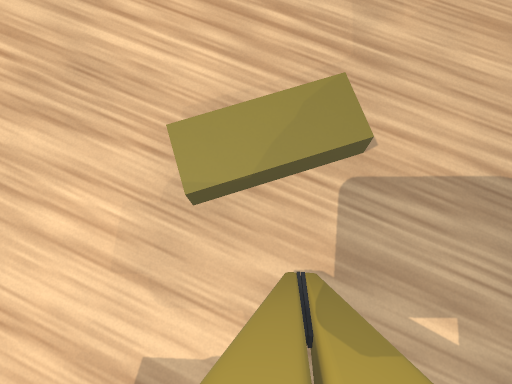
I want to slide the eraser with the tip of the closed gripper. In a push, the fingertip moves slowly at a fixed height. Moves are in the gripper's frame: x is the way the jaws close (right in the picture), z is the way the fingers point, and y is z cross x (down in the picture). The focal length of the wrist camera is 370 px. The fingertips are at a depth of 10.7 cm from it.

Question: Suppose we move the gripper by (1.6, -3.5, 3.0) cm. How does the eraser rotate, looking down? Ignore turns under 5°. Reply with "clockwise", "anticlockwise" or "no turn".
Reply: anticlockwise
